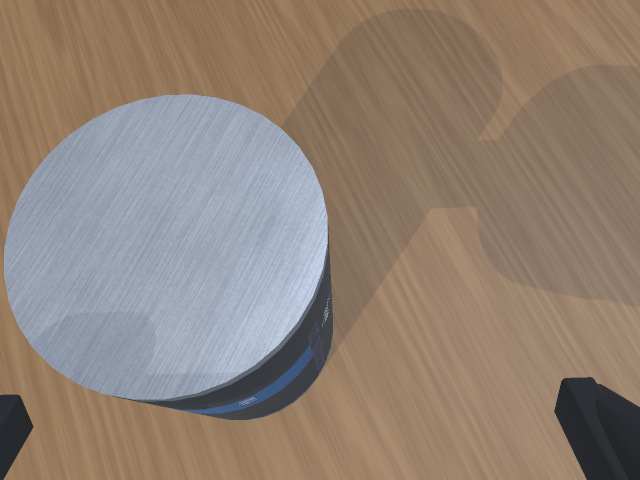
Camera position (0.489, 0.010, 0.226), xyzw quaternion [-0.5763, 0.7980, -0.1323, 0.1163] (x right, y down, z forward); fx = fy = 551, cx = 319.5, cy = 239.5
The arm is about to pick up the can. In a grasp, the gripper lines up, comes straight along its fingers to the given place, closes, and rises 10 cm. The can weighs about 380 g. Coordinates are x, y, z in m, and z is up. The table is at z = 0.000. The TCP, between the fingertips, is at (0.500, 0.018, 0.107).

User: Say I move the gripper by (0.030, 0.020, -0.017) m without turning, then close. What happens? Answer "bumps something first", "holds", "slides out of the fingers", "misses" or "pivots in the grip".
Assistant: holds
